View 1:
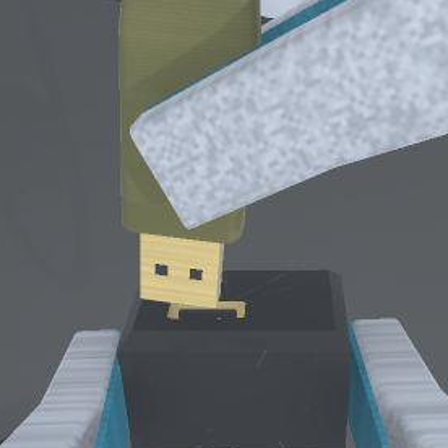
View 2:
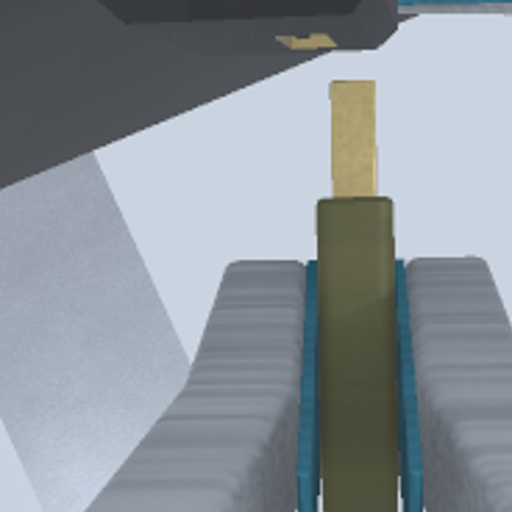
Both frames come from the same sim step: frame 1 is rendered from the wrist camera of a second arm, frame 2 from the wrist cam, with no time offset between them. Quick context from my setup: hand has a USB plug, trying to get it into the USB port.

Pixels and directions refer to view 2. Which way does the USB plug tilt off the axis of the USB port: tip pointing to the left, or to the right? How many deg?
0.6° right
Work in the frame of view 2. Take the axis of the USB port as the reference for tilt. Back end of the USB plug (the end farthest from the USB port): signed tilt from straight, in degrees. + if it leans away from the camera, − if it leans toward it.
-6.4°
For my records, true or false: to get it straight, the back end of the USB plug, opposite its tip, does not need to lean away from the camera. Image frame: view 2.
False
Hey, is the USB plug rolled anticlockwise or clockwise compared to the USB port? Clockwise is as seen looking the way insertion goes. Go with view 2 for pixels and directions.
clockwise
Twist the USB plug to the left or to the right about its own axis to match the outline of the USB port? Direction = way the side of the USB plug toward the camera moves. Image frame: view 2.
left
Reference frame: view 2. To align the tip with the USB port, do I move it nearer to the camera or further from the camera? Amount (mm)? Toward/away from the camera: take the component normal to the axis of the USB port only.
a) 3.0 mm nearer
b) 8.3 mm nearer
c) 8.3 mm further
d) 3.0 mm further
a
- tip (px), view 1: (180, 297)
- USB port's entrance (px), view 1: (206, 309)
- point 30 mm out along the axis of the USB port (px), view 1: (194, 129)
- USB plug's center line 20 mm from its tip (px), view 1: (185, 175)
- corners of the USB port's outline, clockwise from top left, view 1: (170, 301), (245, 301), (244, 318), (166, 318)
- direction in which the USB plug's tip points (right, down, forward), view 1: [-0.05, 0.83, 0.56]
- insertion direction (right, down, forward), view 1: [0.06, 0.84, 0.55]
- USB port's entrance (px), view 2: (307, 41)
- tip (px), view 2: (352, 90)
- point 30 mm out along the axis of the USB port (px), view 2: (316, 332)
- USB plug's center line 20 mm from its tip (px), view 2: (356, 280)
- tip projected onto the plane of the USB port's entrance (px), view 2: (351, 43)
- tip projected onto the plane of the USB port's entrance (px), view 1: (182, 323)
